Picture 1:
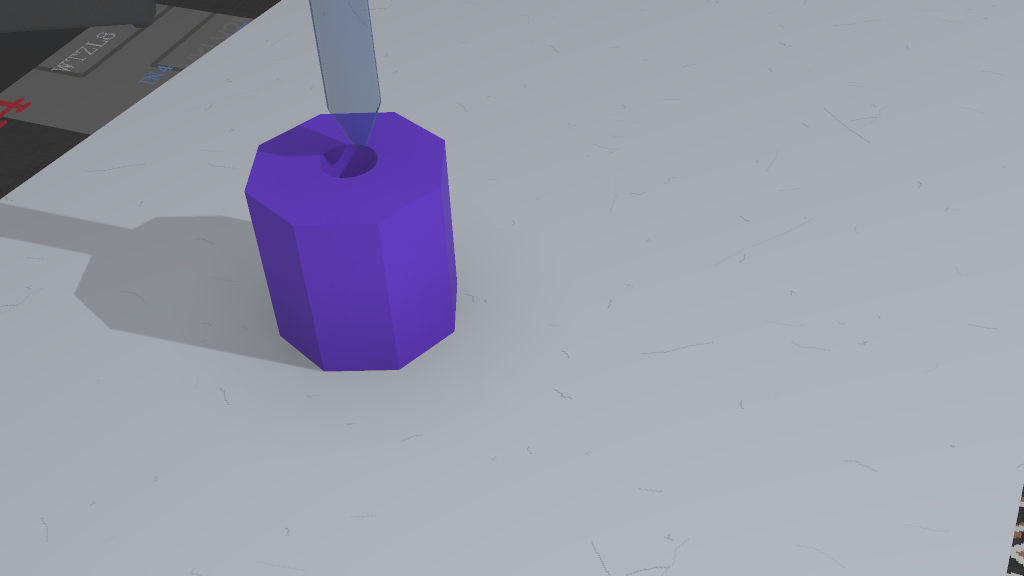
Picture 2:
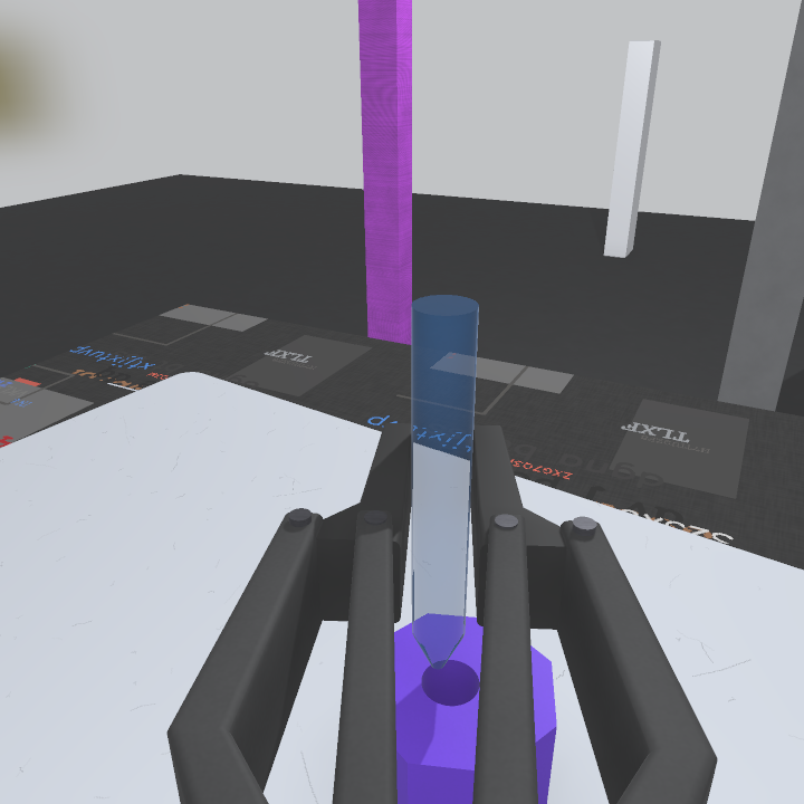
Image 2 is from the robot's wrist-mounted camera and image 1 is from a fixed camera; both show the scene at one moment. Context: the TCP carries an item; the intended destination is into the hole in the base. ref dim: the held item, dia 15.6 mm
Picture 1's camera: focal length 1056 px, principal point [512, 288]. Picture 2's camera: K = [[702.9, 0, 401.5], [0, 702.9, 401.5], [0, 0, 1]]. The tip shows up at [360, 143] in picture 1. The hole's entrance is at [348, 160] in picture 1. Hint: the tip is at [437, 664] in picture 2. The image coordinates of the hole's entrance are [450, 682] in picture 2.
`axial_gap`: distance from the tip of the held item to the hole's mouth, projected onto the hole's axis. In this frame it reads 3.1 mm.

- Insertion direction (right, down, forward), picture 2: [0.01, 0.90, 0.44]
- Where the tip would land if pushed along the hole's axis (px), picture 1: [361, 152]
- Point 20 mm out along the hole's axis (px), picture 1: [338, 102]
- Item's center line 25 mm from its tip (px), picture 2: [439, 600]

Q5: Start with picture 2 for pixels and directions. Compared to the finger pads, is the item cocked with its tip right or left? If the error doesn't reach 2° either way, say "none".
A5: none
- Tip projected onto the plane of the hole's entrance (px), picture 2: [437, 671]

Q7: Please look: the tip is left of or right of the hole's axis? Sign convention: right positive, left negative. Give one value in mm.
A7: -3.9

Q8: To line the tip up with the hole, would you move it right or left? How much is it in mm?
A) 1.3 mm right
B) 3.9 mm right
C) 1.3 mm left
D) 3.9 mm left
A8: B

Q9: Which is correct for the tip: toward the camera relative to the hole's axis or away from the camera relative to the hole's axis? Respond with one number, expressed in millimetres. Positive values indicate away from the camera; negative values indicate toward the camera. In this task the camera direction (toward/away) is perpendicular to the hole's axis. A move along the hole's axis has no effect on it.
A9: +3.7

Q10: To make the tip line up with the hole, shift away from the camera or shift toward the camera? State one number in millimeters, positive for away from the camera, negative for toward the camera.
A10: -3.7
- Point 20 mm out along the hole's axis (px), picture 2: [451, 631]
